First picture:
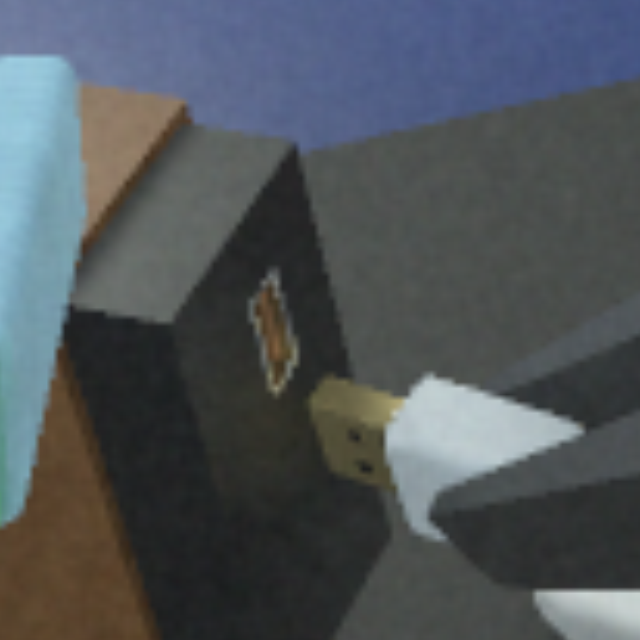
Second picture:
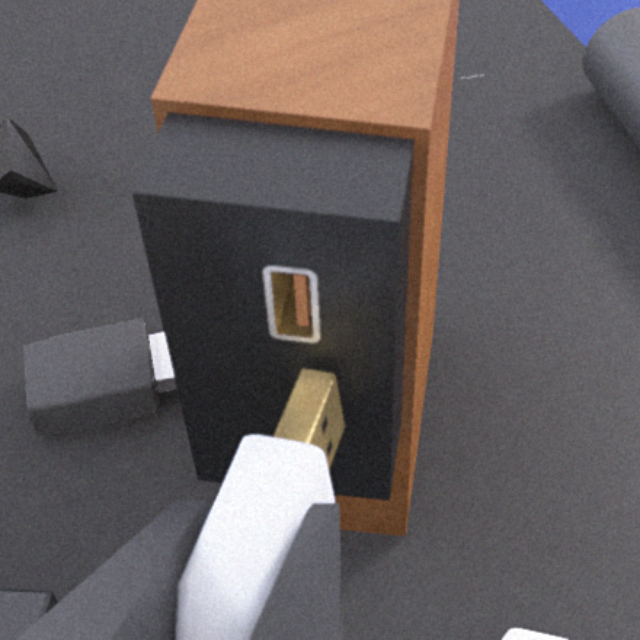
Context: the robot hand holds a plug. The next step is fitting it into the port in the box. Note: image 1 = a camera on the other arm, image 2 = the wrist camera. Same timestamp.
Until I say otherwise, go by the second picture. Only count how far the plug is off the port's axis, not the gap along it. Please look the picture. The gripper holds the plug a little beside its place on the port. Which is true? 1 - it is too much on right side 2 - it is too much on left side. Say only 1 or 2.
1
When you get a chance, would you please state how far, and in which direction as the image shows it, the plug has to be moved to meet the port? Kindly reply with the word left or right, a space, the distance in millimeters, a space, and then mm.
left 6.5 mm
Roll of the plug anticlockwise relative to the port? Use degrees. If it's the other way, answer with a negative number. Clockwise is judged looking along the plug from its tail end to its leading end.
+5.2
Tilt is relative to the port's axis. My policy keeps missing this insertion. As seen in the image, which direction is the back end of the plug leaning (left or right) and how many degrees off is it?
Left, 7.9 degrees
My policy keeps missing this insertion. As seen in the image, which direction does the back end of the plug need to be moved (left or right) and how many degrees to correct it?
Right, 7.9 degrees
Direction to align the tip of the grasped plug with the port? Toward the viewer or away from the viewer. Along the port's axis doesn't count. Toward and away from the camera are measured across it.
Toward
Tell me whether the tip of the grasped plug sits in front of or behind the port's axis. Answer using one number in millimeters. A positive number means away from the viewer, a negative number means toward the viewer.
+15.9
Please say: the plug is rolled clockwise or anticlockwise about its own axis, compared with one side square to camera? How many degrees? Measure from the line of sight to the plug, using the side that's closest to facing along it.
18.7 degrees anticlockwise
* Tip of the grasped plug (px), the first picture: (328, 422)
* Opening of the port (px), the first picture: (273, 332)
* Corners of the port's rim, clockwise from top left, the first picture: (272, 276), (294, 359), (275, 388), (253, 305)
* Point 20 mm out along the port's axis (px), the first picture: (442, 364)
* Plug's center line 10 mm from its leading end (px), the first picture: (403, 448)
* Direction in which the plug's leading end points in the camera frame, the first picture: [-0.84, -0.23, 0.49]
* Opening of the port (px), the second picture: (292, 305)
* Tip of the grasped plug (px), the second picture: (324, 397)
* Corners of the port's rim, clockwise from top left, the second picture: (269, 270), (310, 274), (313, 338), (276, 334)
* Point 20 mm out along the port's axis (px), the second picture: (254, 449)
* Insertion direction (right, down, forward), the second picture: [0.07, -0.71, 0.70]
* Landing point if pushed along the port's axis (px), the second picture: (326, 388)
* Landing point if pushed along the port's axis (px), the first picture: (317, 420)
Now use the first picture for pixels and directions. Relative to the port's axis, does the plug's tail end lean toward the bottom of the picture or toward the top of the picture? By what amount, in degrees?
6.1 degrees down
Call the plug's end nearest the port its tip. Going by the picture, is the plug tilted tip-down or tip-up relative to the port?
tip-up
